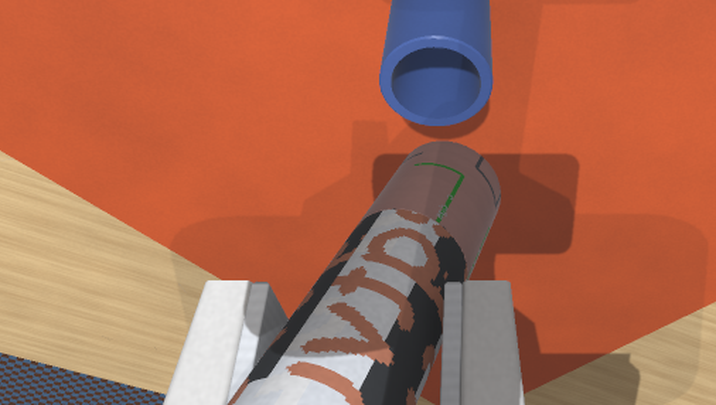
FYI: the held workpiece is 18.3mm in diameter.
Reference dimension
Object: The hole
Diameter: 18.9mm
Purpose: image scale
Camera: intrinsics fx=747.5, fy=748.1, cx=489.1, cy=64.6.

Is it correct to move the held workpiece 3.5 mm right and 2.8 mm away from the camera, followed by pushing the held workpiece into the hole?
No. That move goes the wrong way. Swing the held workpiece's back end 15 degrees right and 14 degrees away from the camera, pivoting on its tip. Move the held workpiece 3.5 mm left and 2.8 mm away from the camera. Then guide it straight in.
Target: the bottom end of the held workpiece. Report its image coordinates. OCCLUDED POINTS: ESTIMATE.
[449, 187]
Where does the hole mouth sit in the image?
[436, 84]
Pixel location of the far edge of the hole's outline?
[434, 118]
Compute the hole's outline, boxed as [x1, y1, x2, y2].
[391, 47, 480, 118]
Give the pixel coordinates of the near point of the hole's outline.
[437, 47]
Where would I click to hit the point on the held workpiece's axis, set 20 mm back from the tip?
[412, 254]
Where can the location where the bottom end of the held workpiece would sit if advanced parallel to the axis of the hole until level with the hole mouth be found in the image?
[453, 74]
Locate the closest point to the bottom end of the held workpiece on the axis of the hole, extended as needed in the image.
[428, 198]
